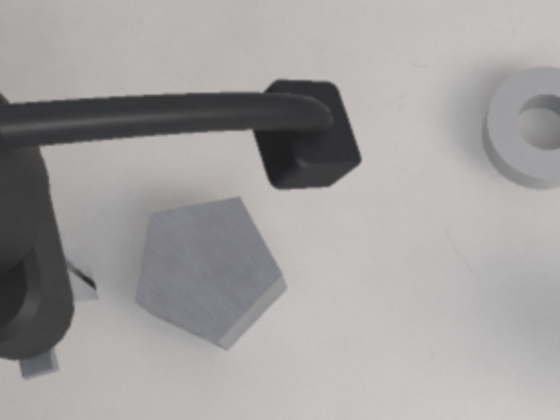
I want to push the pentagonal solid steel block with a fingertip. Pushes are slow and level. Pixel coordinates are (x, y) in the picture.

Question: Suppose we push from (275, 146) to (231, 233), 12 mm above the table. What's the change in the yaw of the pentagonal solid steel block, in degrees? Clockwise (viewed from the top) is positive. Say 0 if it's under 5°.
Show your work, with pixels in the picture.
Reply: In the picture, it goes mostly down.
The center of mass is at (210, 272).
The push's line passes through the center of mass.
Pushing down, through the center of mass, slides it with almost no turn.
Answer: 0
